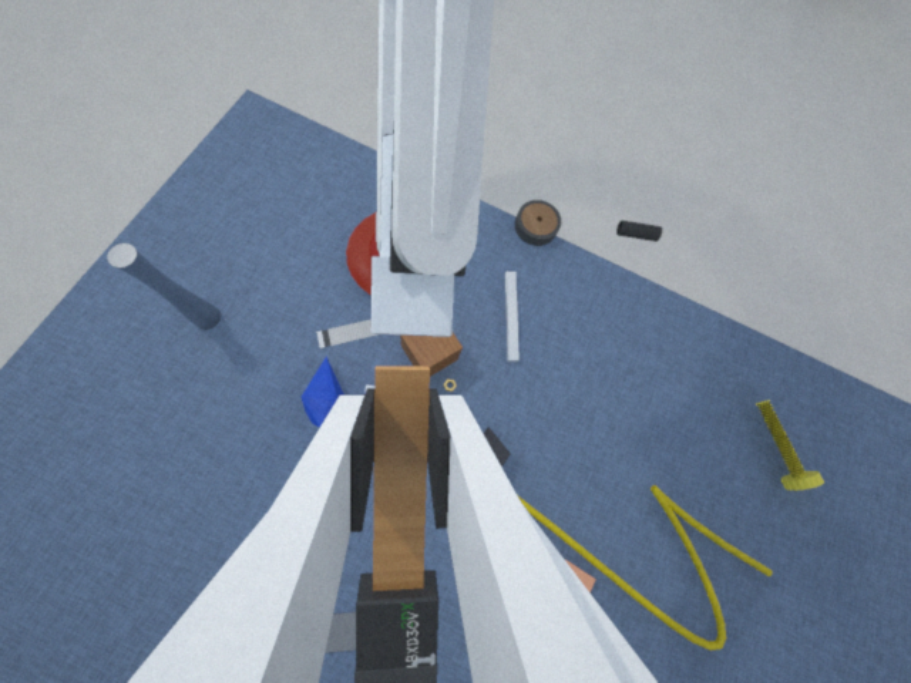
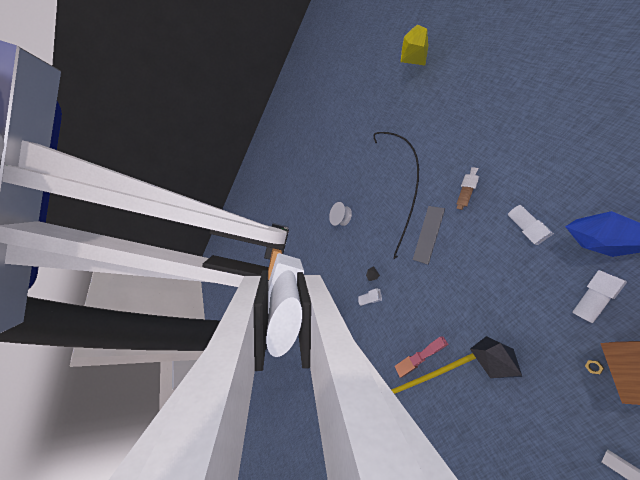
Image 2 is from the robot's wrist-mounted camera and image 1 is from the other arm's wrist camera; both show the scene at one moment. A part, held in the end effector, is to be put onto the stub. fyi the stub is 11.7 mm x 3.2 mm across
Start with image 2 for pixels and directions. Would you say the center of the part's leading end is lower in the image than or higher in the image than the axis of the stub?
lower
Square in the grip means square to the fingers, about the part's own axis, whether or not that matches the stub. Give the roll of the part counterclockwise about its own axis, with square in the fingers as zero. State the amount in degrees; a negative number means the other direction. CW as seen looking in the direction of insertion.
-17
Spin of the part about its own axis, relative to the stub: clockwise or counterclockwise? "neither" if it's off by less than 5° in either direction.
neither
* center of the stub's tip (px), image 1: (402, 368)
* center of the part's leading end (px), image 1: (412, 333)
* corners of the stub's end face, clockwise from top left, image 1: (375, 366), (429, 366), (429, 369), (374, 369)
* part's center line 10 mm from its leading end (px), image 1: (413, 288)
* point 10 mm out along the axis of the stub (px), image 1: (403, 322)
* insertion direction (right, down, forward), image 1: [-0.04, 0.99, 0.15]
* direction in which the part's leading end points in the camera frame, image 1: [-0.05, 0.99, 0.14]
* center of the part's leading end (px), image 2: (282, 278)
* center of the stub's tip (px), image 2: (274, 266)
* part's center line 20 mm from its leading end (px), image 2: (283, 296)
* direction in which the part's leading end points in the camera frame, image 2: [-0.14, -0.15, 0.98]
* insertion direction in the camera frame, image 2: [-0.13, -0.14, 0.98]
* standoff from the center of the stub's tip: 7.3 mm
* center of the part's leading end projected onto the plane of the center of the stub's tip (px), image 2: (282, 273)
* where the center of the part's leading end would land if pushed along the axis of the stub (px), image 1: (411, 364)
